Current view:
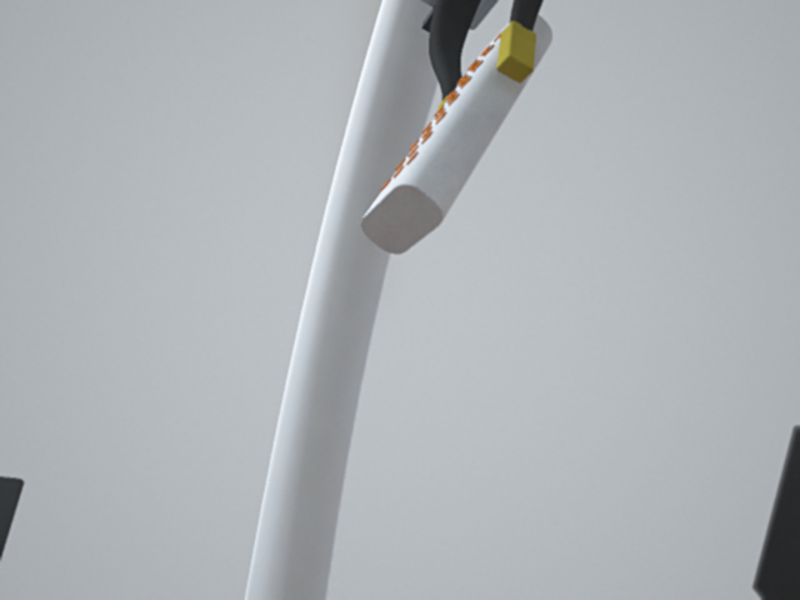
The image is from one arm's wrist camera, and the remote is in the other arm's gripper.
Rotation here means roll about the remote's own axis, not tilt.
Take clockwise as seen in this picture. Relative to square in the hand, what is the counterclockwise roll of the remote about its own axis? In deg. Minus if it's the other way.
-1.7
